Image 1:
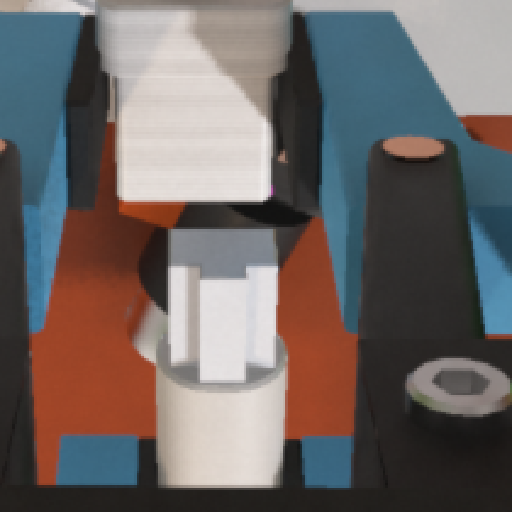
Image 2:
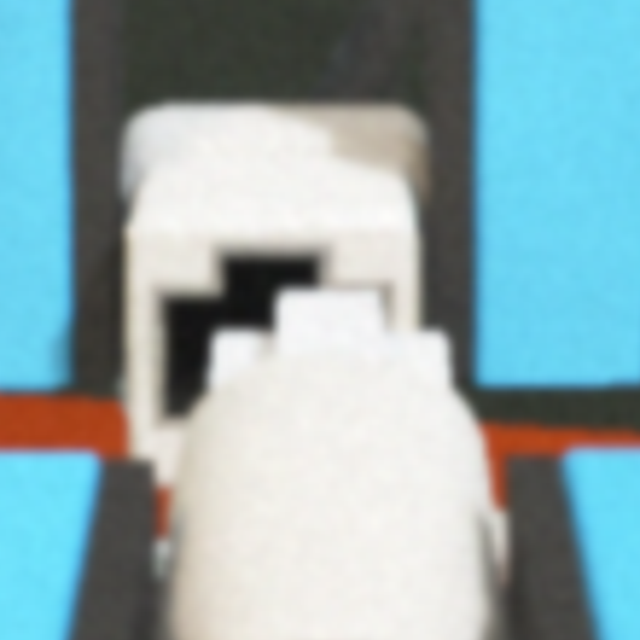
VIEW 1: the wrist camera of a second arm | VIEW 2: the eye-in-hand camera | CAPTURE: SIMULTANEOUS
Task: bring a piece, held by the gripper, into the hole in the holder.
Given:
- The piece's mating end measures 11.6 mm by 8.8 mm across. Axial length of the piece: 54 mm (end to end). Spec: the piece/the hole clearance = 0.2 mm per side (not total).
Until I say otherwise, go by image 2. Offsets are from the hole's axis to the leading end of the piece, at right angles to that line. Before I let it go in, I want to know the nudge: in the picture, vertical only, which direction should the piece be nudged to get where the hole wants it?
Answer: Down
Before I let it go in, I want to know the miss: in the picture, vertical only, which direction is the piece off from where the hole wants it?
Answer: Up
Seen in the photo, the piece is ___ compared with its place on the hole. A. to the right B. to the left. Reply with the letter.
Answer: A
